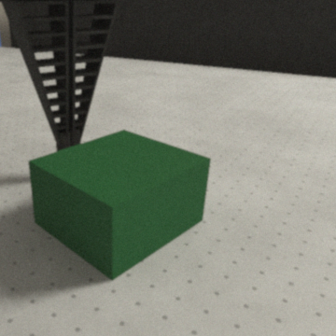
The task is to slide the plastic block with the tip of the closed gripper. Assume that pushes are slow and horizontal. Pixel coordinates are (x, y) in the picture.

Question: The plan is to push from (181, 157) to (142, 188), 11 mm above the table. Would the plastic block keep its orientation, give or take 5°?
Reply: Yes.
